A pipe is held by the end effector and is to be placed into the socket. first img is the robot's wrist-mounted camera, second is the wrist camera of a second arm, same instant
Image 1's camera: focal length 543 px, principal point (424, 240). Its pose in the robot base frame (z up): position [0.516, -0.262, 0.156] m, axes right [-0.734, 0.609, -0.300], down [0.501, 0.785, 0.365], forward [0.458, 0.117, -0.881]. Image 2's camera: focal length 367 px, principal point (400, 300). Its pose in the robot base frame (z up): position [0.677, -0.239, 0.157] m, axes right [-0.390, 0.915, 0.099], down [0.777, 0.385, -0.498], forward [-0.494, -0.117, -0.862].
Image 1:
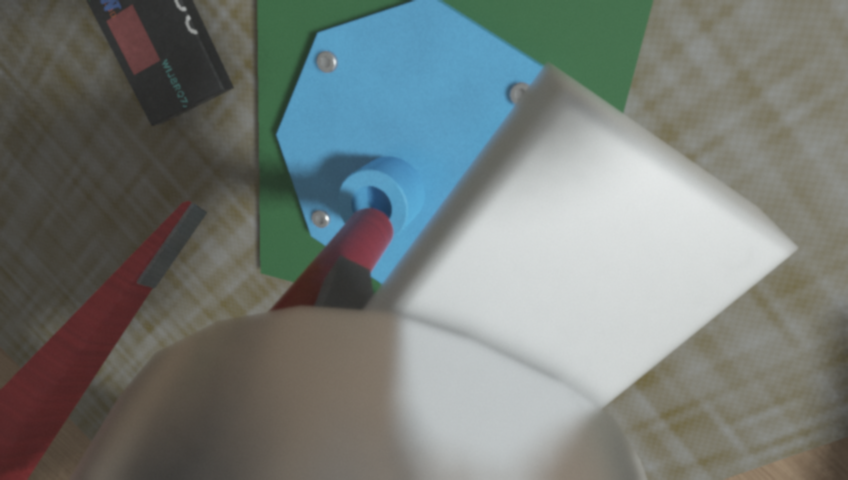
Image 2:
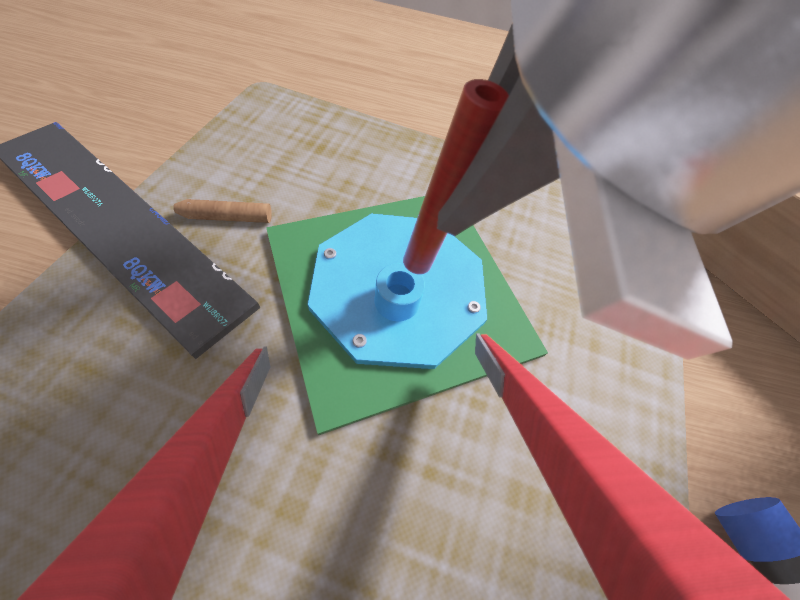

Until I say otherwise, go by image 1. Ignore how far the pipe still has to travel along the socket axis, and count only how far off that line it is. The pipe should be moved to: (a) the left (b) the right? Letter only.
a
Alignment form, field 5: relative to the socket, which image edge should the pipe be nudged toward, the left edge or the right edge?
Left edge
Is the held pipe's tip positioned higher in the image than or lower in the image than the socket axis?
lower
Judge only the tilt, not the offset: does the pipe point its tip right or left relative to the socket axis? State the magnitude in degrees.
left, 5 deg
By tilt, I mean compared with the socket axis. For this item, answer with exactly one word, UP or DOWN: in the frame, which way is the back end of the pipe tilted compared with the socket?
DOWN
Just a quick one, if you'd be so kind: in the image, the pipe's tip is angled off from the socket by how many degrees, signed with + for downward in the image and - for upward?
-3°
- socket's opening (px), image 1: (371, 207)
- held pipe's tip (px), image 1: (370, 229)
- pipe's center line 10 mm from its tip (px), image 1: (358, 246)
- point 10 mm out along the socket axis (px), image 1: (356, 218)
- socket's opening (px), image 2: (400, 282)
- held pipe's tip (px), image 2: (417, 262)
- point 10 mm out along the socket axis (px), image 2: (403, 269)
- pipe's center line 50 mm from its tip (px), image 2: (458, 163)
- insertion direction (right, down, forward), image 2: [-0.10, 0.50, 0.86]
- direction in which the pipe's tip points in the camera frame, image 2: [-0.20, 0.48, 0.86]
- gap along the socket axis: 13.7 mm
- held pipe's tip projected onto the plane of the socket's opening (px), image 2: (412, 280)
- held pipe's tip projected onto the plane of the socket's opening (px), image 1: (389, 212)
